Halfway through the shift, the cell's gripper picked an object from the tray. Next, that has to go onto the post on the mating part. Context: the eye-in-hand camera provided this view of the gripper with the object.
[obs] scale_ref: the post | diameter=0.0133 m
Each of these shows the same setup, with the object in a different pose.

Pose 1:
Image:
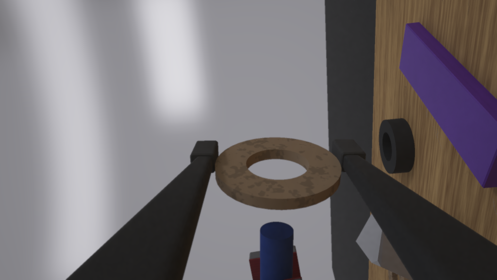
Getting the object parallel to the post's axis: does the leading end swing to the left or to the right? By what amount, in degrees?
1° right
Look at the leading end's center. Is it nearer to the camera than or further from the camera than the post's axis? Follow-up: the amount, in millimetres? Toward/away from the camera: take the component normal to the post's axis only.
5.7 mm further
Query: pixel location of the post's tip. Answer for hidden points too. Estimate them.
(276, 230)
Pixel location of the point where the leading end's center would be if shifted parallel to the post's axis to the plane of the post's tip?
(276, 222)
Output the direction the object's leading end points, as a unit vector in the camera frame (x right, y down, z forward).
[0.01, 0.91, 0.42]

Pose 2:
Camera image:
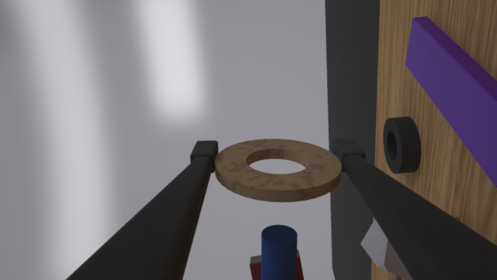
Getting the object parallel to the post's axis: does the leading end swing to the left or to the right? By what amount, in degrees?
1° right
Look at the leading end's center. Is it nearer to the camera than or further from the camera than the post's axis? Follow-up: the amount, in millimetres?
13.4 mm further
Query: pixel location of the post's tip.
(279, 234)
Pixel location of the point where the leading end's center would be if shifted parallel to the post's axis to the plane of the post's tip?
(276, 215)
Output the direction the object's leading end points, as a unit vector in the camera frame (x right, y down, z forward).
[-0.01, 0.94, 0.35]

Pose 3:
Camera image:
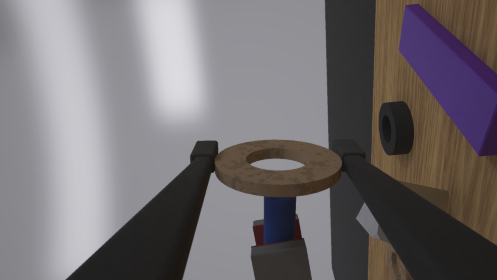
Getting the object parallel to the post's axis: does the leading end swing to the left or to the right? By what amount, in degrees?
0°
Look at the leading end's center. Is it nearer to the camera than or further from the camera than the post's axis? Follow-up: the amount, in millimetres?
4.3 mm nearer
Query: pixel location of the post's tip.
(280, 193)
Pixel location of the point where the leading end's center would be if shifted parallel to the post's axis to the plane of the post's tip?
(276, 197)
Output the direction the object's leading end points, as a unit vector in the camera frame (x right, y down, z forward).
[0.01, 0.95, 0.30]

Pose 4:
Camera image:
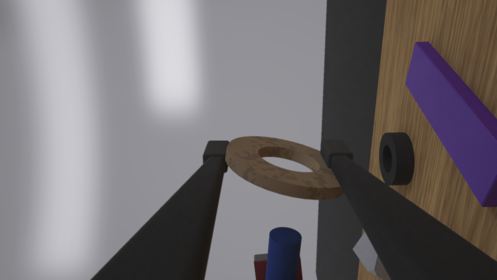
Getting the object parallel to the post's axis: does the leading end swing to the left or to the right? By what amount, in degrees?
9° right
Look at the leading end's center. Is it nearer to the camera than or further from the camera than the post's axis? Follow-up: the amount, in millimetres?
0.6 mm further
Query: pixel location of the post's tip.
(285, 235)
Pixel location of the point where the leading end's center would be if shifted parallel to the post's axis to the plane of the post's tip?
(279, 234)
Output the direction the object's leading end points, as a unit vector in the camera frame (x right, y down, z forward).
[-0.21, 0.93, 0.30]

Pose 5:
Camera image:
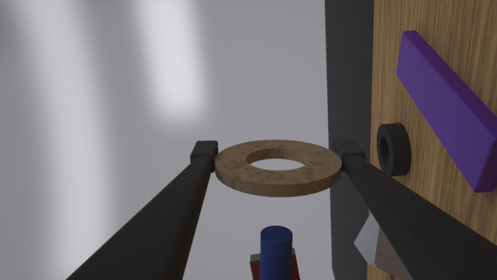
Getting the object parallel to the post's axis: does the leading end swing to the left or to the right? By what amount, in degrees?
0°
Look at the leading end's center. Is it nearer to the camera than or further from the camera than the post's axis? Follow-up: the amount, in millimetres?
0.0 mm
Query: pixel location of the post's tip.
(276, 233)
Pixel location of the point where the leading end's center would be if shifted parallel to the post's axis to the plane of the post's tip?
(276, 233)
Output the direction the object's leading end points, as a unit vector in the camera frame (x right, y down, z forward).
[0.01, 0.95, 0.30]
